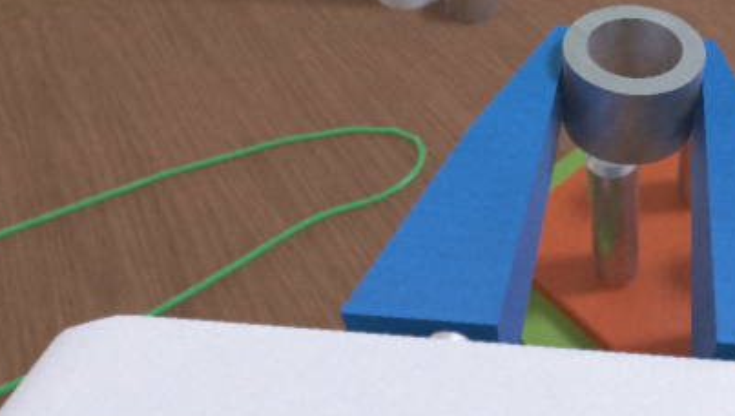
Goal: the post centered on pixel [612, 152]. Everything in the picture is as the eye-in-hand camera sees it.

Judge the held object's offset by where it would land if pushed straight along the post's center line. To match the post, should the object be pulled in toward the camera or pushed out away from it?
Pushed out
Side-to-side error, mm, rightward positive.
3.9 mm
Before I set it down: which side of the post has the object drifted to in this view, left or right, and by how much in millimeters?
Right, 3.9 millimeters
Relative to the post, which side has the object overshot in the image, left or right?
Right
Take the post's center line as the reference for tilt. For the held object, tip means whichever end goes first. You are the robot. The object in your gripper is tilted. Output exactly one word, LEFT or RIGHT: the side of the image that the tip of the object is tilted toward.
LEFT
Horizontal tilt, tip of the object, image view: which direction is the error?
Left
